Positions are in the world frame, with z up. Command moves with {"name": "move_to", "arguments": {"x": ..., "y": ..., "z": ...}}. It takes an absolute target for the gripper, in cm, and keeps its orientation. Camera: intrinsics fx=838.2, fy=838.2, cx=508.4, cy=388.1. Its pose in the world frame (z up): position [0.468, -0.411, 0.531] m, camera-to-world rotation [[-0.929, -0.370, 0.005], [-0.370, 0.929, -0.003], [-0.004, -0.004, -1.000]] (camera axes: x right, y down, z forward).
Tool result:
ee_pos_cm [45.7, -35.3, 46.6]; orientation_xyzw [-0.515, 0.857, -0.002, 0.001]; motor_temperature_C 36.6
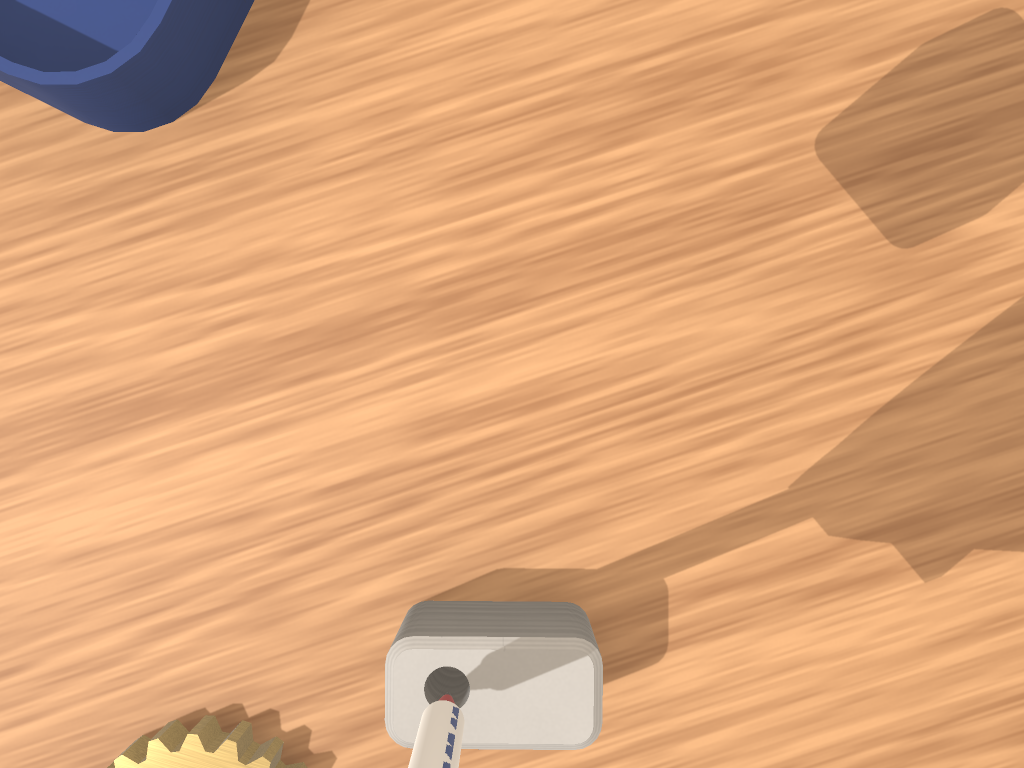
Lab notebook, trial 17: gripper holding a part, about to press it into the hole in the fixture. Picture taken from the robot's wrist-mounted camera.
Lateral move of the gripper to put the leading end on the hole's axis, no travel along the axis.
{"name": "move_to", "arguments": {"x": 45.7, "y": -35.3, "z": 46.6}}
